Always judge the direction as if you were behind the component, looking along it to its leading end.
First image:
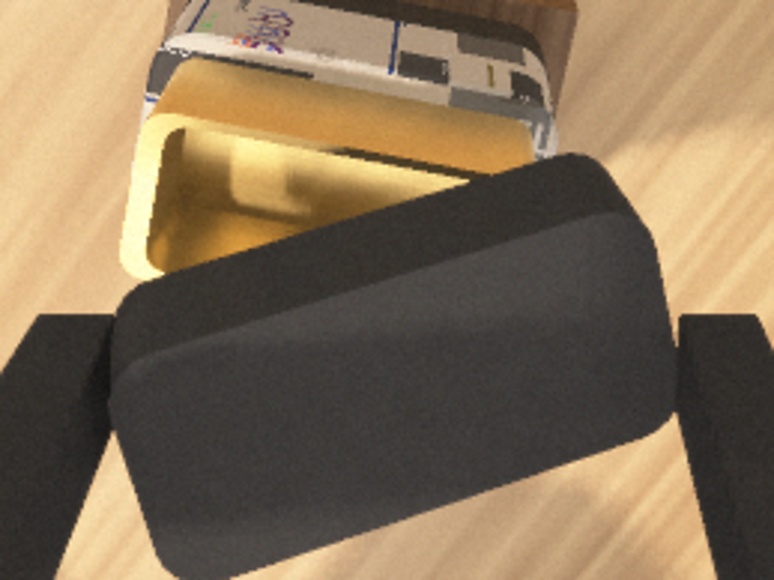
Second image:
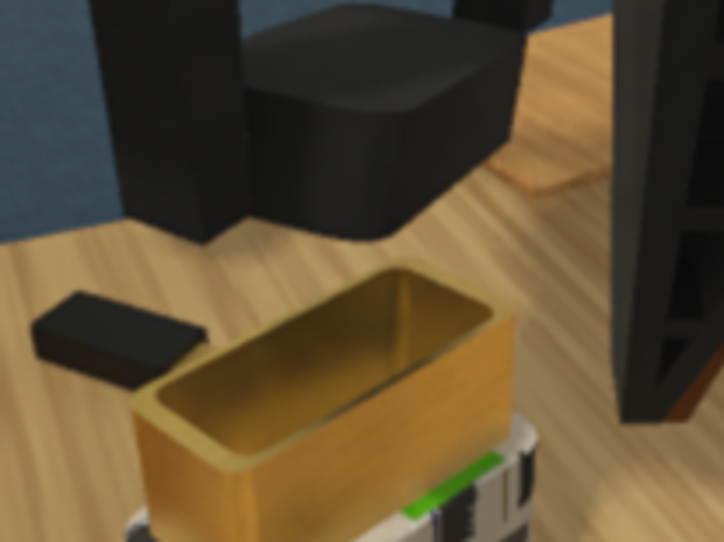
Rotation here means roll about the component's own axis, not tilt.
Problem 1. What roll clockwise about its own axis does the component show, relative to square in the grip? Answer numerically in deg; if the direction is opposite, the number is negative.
-12
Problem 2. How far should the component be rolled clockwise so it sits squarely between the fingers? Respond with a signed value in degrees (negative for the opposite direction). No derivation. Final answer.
12
